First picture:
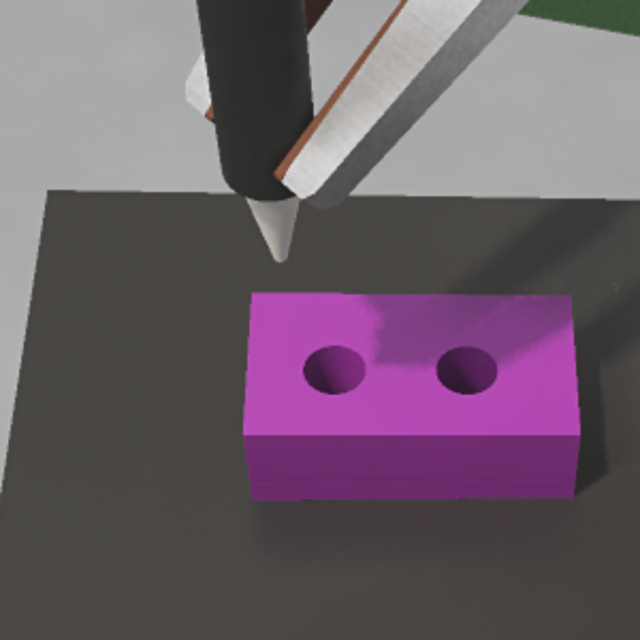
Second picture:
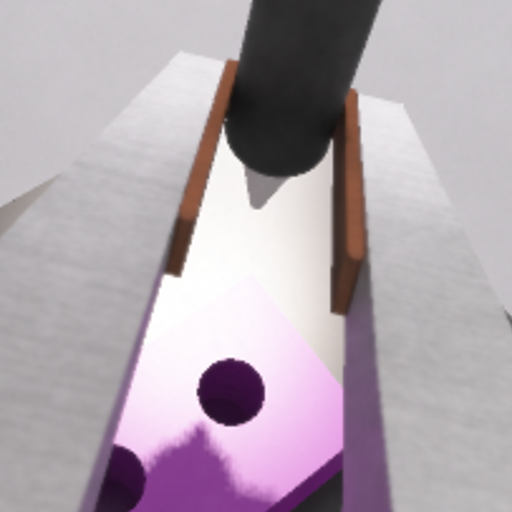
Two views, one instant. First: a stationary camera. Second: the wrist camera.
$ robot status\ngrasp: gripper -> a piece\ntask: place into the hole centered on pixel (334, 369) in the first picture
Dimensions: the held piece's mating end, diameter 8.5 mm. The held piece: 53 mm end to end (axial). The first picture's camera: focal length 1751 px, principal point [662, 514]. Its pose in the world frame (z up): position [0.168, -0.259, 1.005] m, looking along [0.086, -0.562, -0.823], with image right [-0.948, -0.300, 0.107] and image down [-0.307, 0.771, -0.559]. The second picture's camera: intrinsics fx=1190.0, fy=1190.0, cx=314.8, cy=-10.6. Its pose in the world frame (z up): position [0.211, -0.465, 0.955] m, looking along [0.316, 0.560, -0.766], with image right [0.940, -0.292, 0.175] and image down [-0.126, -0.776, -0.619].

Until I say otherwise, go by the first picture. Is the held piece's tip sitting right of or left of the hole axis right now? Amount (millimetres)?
left, 6.1 mm

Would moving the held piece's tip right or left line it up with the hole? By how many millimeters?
right, 6.1 mm

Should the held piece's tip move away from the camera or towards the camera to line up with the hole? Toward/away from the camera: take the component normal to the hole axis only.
away

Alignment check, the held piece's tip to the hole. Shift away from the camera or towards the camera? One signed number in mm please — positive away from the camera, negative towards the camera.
+8.4

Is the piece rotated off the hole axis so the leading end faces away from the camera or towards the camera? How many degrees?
0 degrees
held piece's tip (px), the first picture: [280, 257]
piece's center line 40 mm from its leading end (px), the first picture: [253, 20]
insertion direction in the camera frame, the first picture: [-0.11, 0.56, 0.82]
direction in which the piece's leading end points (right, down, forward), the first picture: [-0.10, 0.56, 0.82]
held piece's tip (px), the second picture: [256, 203]
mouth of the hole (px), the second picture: [231, 391]
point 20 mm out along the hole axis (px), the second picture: [250, 334]
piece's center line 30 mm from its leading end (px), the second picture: [298, 61]
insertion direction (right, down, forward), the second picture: [-0.17, 0.62, 0.77]
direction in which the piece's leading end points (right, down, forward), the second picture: [-0.18, 0.62, 0.76]
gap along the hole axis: 35.2 mm
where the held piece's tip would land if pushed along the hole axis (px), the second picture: [223, 320]
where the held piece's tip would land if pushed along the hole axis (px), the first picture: [297, 416]
